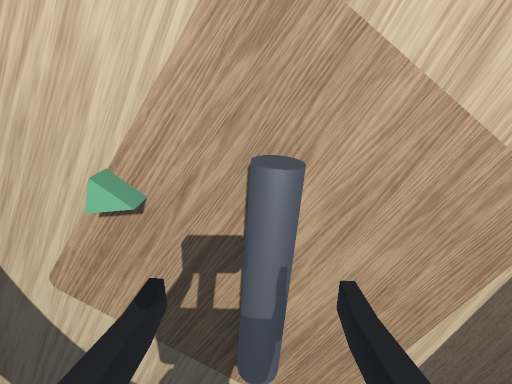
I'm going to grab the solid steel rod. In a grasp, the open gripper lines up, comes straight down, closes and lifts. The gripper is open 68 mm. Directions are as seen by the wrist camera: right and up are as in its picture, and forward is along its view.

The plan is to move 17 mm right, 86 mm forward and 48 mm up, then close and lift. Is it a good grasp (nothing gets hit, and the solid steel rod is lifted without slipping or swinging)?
No

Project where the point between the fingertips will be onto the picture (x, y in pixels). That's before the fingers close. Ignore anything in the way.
(278, 181)

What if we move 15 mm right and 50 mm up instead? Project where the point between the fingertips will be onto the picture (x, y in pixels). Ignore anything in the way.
(290, 166)

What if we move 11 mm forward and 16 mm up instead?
(251, 249)

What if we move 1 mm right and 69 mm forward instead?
(253, 255)

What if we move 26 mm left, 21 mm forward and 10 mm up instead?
(195, 256)

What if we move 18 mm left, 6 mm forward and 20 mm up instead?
(207, 239)

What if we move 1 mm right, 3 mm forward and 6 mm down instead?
(254, 307)

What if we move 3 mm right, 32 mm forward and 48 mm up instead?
(257, 176)

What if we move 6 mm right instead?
(265, 294)
